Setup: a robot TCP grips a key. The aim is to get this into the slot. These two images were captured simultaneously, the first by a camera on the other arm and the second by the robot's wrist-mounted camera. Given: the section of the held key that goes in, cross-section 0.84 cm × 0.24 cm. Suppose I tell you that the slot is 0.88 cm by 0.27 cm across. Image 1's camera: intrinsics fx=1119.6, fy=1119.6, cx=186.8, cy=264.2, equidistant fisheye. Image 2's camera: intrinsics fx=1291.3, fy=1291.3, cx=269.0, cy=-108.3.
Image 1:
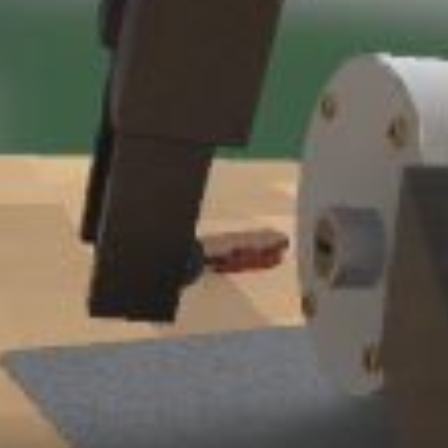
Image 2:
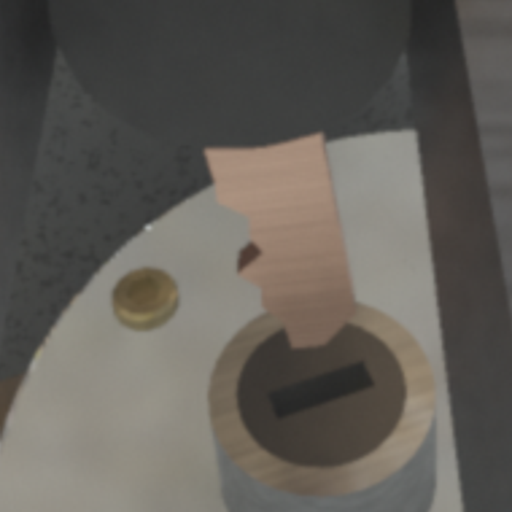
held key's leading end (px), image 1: (287, 241)
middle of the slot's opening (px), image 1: (324, 247)
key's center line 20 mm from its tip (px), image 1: (204, 250)
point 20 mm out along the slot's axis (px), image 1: (242, 246)
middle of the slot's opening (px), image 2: (321, 389)
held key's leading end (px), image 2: (308, 334)
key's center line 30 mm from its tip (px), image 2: (238, 28)
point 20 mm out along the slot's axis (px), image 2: (306, 225)
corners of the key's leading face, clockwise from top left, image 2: (292, 324), (323, 321), (324, 344), (292, 348)
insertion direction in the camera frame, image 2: [0.08, 0.84, 0.54]
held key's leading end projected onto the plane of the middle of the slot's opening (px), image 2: (315, 409)
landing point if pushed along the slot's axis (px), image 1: (326, 241)
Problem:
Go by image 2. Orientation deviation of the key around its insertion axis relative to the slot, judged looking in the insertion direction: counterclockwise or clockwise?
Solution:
clockwise
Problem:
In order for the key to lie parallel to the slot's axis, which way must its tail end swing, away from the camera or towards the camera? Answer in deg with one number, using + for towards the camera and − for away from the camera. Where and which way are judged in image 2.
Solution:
+4.2
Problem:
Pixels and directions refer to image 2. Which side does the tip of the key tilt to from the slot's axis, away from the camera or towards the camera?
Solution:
towards
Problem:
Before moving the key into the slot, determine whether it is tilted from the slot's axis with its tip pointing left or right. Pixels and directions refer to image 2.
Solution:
right
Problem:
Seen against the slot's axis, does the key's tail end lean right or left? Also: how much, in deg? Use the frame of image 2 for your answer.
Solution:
left, 5.4°
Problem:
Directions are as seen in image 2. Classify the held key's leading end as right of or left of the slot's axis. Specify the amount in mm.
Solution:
left, 0.6 mm
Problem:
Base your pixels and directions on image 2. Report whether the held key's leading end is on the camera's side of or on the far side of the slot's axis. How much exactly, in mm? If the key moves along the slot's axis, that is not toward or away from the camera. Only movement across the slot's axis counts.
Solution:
camera's side, 1.9 mm
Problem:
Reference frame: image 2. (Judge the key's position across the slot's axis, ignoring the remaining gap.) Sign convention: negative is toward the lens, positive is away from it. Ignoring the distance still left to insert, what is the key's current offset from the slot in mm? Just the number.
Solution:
-1.9
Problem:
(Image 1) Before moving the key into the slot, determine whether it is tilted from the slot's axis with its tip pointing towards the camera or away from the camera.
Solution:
away
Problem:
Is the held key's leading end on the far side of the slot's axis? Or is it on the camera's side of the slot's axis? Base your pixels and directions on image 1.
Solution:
camera's side
